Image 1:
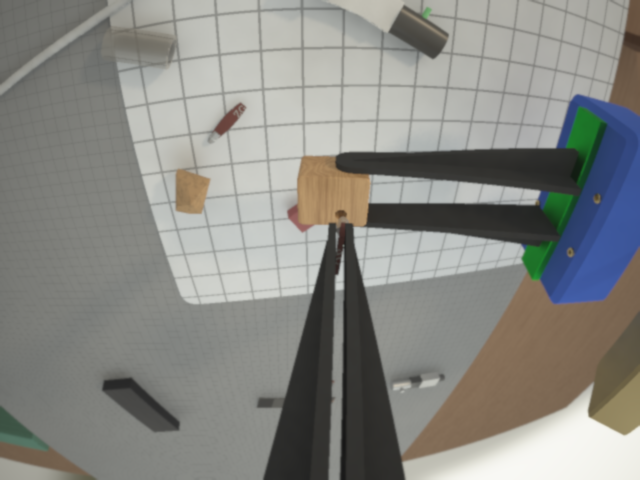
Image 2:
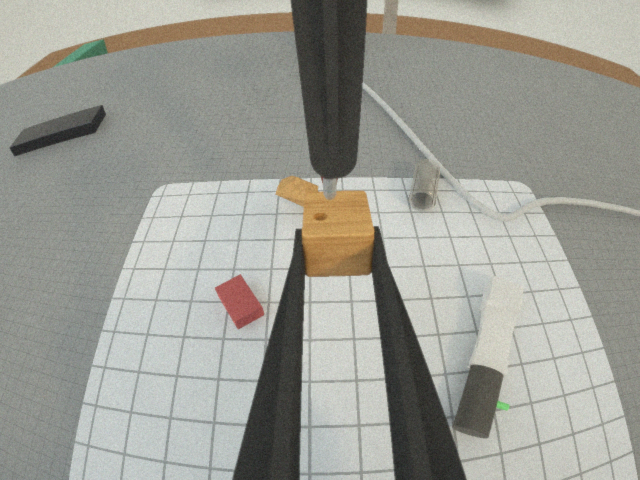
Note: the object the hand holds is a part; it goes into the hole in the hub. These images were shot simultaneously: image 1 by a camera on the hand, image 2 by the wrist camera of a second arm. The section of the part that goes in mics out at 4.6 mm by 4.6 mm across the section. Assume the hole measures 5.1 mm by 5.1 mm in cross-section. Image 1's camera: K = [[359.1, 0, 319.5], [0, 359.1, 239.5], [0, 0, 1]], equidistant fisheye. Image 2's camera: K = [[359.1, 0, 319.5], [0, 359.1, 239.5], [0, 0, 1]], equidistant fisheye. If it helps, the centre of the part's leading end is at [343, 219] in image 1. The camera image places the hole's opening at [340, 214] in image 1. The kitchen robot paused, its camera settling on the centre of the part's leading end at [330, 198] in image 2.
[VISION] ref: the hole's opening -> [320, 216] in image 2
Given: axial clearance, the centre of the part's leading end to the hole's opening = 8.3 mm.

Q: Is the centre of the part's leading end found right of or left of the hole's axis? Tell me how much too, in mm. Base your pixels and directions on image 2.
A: Right, 4 mm
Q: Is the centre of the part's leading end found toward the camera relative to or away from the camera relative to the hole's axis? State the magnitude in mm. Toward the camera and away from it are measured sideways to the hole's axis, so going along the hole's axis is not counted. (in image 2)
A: Toward, 1 mm
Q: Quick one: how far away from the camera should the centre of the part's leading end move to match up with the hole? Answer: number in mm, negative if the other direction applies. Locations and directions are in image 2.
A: 1
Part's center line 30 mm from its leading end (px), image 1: [337, 270]
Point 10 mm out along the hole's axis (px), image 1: [340, 228]
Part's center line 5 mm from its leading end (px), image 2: [329, 185]
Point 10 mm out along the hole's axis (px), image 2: [319, 192]
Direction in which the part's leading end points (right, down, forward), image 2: [0.04, 0.84, 0.55]
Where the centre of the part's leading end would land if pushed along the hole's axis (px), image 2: [330, 217]
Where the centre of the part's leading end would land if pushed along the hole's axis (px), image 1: [343, 207]
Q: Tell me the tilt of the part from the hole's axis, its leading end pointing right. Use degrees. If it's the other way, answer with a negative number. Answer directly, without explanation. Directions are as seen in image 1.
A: 5
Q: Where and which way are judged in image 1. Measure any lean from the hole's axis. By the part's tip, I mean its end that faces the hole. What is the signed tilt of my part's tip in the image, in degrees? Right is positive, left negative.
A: 5°
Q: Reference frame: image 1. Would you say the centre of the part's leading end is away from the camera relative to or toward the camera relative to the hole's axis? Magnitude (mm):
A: Toward, 4 mm
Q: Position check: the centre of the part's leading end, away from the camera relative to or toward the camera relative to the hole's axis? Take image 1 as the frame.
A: Toward
